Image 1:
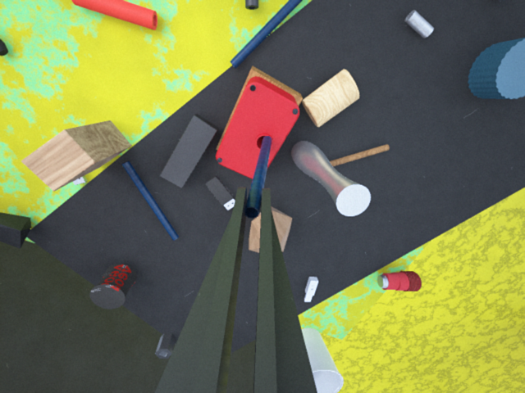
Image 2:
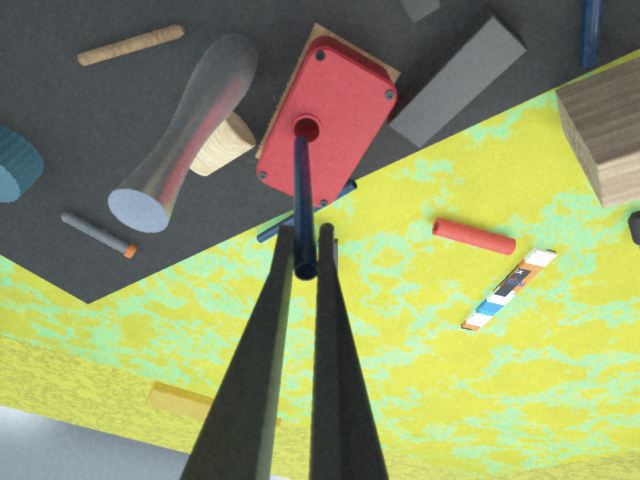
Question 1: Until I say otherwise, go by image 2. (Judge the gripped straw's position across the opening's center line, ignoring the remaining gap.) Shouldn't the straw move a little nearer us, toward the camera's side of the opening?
Yes
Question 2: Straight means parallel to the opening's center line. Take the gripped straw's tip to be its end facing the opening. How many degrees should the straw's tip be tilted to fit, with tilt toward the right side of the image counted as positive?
4°
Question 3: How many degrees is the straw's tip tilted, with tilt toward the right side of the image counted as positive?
-4°
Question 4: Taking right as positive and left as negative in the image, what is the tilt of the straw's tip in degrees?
-4°
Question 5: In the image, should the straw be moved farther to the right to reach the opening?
Yes
